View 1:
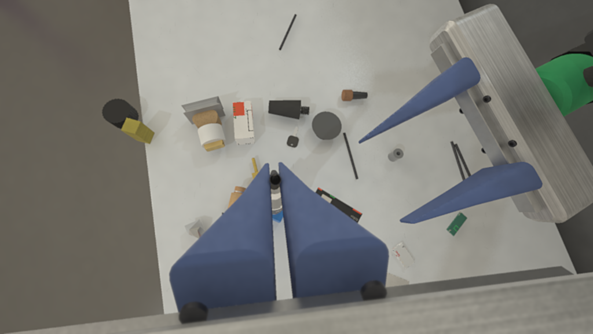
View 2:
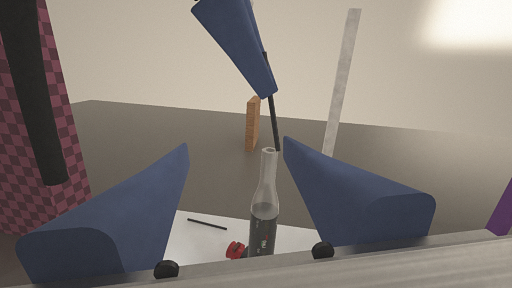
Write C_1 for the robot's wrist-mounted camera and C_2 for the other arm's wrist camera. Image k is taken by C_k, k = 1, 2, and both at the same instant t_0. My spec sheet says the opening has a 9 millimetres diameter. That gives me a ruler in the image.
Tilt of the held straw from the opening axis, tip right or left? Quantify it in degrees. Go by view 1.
0 degrees
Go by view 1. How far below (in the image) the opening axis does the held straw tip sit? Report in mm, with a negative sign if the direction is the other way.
-7.6
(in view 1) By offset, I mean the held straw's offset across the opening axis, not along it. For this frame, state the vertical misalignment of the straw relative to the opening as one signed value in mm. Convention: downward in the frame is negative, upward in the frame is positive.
+7.6 mm
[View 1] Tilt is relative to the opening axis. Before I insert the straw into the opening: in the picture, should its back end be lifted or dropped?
Lifted
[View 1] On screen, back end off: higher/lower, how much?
Lower, 14°
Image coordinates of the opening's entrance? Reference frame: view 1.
(274, 183)
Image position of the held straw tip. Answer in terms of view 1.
(273, 173)
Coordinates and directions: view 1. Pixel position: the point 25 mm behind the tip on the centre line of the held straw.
(274, 174)
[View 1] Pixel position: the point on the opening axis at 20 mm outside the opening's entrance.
(274, 178)
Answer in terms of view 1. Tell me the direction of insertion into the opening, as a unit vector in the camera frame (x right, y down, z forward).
[-0.09, 0.23, 0.97]
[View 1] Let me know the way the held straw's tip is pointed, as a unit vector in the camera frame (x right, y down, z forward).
[-0.10, -0.01, 1.00]
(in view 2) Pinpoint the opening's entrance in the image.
(270, 150)
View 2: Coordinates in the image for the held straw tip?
(278, 150)
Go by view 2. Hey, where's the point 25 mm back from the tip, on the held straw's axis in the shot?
(274, 124)
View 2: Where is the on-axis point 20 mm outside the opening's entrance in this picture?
(271, 129)
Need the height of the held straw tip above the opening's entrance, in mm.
0.9
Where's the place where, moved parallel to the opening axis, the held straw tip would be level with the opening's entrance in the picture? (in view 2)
(278, 151)
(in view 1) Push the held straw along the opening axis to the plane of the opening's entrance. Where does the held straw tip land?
(273, 173)
